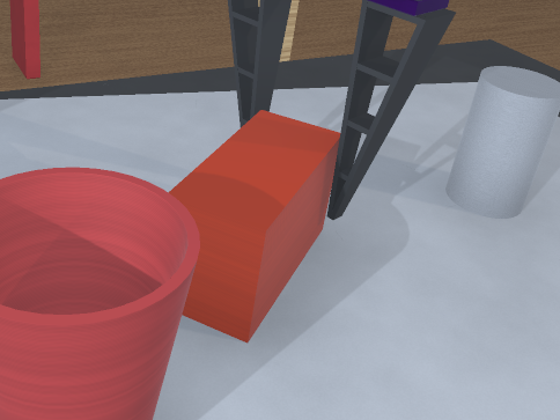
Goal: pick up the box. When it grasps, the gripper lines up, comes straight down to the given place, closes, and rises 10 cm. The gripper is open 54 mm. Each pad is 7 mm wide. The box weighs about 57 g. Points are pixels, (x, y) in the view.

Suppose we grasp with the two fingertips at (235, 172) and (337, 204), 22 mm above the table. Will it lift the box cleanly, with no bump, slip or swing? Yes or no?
Yes
